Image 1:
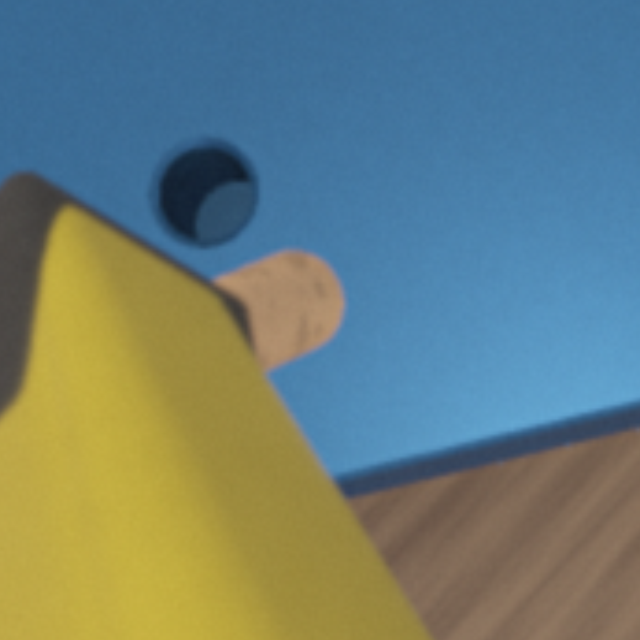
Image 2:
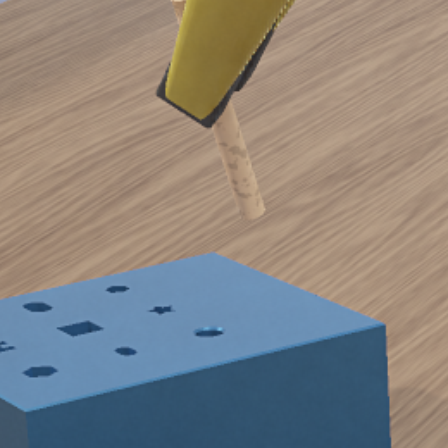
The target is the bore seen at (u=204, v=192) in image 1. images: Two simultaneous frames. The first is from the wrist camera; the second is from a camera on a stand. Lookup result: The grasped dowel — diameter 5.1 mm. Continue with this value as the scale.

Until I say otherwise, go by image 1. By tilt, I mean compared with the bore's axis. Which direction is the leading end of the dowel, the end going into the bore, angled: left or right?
right
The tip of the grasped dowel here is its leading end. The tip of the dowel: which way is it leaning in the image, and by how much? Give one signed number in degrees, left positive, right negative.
-17°
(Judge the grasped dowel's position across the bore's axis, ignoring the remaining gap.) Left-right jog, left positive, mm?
7.9 mm
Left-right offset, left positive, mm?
-7.9 mm
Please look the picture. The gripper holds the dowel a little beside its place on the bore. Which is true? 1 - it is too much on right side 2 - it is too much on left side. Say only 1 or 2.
1
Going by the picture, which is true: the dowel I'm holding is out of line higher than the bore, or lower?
lower
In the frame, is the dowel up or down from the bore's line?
It's down from the line in the frame.
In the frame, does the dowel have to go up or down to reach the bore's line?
It has to go up in the frame.
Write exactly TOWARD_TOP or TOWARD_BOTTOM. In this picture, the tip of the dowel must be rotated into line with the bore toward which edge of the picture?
TOWARD_BOTTOM
